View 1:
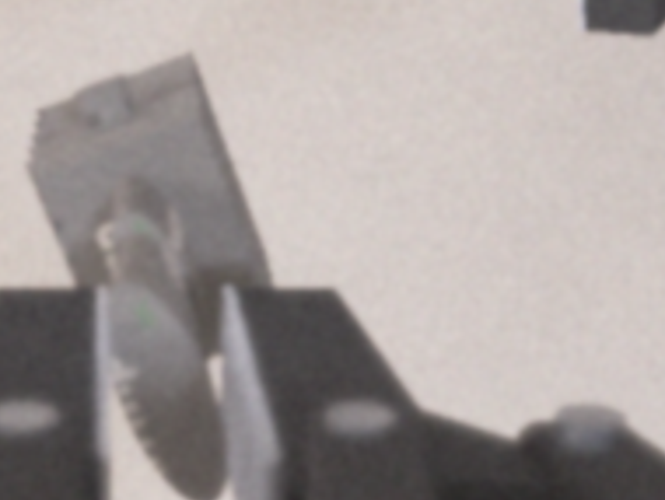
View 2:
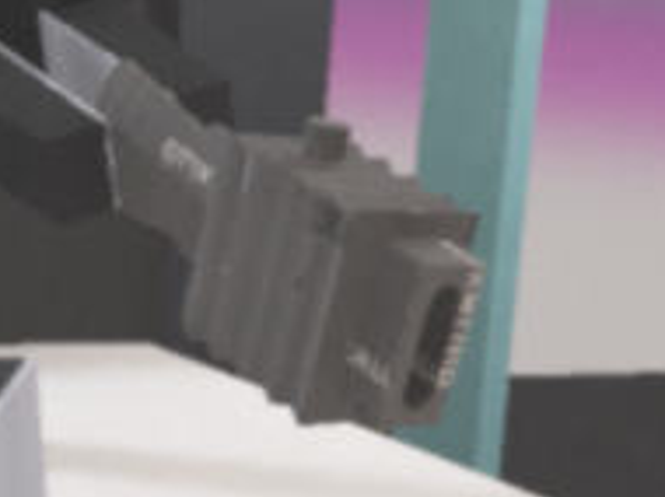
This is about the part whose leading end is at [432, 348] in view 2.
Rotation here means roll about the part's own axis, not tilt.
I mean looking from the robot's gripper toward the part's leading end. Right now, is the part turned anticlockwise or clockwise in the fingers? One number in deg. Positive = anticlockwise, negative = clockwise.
21

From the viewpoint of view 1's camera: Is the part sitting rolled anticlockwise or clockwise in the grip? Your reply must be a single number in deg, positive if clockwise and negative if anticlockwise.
-21

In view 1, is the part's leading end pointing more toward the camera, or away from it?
away

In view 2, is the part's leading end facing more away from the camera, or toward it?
toward
